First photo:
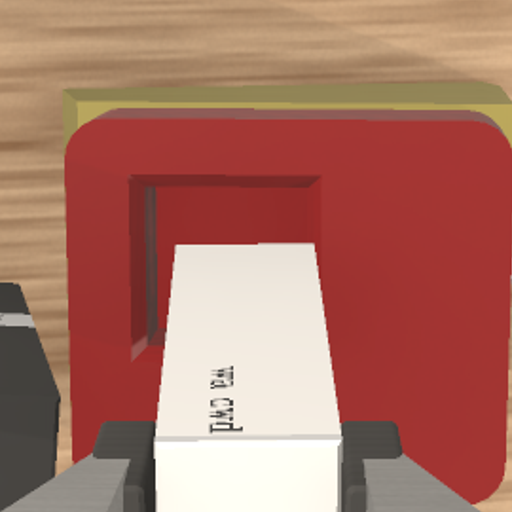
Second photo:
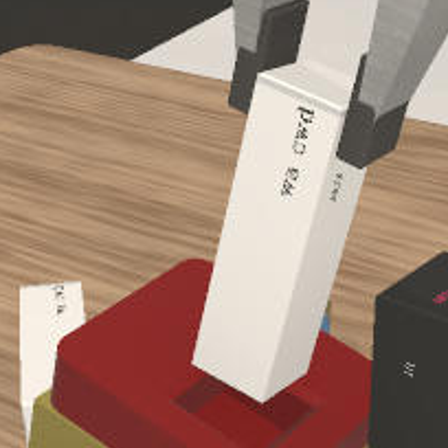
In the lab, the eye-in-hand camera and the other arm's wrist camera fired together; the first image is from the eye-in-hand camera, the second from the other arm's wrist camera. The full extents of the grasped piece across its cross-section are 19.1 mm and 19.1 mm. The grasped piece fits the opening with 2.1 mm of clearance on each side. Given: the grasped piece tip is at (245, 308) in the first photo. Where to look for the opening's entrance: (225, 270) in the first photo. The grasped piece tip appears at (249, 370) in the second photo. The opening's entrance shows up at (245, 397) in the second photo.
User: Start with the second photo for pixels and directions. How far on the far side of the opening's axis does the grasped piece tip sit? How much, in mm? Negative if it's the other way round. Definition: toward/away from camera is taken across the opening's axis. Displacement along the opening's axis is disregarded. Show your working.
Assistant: Tip at (249, 370), opening at (245, 397)
Gap along the axis ≈ 3.4 mm
Pushed straight in, it lands at (246, 381)
Its miss has a component of 16.4 px to the far side
Scale that way ≈ 2.93 px/mm
Offset = 16.4 / 2.93 = 5.6 mm
=> +5.6
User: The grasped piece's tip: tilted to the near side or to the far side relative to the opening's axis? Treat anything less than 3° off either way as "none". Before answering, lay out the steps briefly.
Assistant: If it were straight, the grasped piece would be seen about 50° from end-on
It's seen about 59° from end-on
Its back end leans 59 - 50 = 9° to the far side, so its tip points to the near side
=> Near side
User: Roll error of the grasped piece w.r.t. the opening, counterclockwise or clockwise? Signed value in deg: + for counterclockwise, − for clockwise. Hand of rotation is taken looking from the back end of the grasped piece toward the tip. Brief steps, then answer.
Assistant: Across its tip, its midline runs from (217, 352) to (282, 388)
Matched to the opening, that would run from (217, 352) to (282, 388)
So it's rolled about 0°
=> 0
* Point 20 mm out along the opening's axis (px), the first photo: (210, 298)
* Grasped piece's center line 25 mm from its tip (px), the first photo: (246, 374)
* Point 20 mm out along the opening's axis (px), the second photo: (265, 330)
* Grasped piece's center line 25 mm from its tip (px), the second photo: (274, 273)
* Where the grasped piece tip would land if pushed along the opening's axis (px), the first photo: (247, 303)
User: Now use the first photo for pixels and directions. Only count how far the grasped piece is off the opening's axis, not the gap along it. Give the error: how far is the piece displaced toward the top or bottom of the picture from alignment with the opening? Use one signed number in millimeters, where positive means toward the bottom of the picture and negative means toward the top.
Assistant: +4.7 mm
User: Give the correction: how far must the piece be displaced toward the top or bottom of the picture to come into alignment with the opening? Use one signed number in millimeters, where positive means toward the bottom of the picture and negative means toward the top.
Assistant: -4.7 mm
